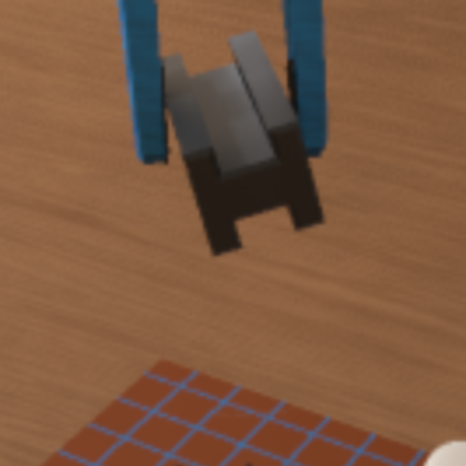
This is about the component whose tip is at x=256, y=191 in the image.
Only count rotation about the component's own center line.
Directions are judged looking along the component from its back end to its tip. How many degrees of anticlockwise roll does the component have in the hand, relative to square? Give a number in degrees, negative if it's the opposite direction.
-15
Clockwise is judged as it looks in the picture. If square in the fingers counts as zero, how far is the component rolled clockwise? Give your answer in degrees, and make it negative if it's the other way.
-15
